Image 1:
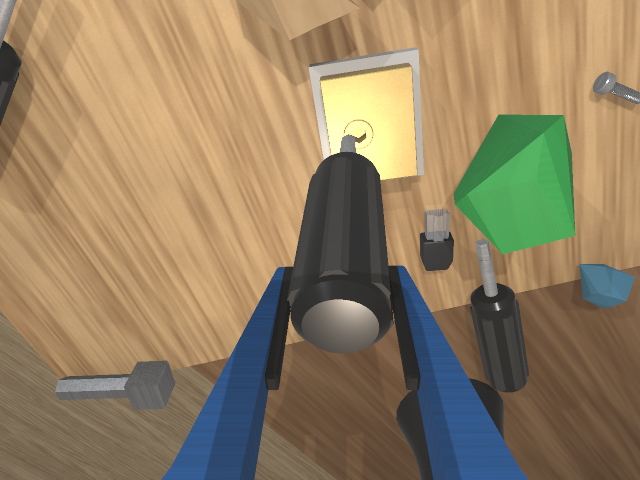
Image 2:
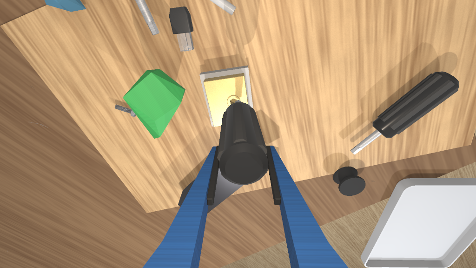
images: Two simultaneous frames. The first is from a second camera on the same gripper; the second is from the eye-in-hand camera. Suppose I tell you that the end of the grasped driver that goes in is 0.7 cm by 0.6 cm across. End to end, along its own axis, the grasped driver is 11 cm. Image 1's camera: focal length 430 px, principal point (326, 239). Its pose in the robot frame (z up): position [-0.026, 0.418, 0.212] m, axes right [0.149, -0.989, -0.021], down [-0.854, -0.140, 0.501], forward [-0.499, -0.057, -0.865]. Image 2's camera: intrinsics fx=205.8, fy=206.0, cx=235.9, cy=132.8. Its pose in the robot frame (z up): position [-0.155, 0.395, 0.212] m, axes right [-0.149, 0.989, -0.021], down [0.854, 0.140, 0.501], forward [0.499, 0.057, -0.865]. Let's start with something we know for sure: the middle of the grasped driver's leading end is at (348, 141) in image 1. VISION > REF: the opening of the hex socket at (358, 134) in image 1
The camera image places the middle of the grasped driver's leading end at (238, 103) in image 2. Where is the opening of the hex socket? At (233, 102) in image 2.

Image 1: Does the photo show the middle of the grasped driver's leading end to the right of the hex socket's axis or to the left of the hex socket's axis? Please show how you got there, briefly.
Tip at (348, 141), hex socket at (358, 134)
Gap along the axis ≈ 5.6 mm
Pushed straight in, it lands at (348, 137)
Its miss has a component of 10.6 px to the left
Scale that way ≈ 2.23 px/mm
Offset = 10.6 / 2.23 = 4.8 mm
Answer: Left
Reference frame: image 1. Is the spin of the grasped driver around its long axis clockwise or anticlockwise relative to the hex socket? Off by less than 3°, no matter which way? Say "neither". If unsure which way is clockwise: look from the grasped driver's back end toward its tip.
Clockwise
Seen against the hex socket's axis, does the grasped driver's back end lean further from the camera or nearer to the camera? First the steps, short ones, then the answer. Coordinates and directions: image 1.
If it were straight, the grasped driver would be seen about 17° from end-on
It's seen about 23° from end-on
Its back end leans 23 - 17 = 6° further from the camera, so its tip points nearer to the camera
Answer: Further
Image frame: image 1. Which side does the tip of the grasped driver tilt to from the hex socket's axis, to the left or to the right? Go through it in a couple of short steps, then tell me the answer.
Tip at (348, 141)
50 mm back along its center line: (345, 198)
If it were straight, that would be at (351, 185)
The difference has a component of 7.3 px to the left
At about 2.93 px/mm, that's 7.3 / 2.93 = 2.5 mm
Its back end leans asin(2.5 / 50) = 3° that way, so its tip points to the right
Answer: Right
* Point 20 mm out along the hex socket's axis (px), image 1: (360, 149)
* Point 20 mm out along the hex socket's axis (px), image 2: (233, 110)
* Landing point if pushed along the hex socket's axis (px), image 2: (238, 100)
